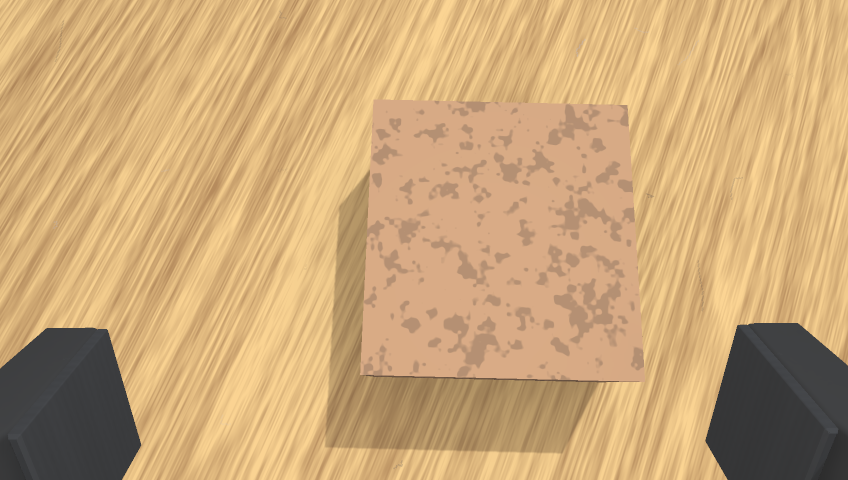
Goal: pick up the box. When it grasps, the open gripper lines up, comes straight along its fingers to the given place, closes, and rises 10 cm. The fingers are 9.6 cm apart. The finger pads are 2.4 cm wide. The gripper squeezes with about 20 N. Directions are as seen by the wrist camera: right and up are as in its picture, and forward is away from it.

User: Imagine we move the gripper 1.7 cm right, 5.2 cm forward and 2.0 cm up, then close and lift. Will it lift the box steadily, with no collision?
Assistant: Yes
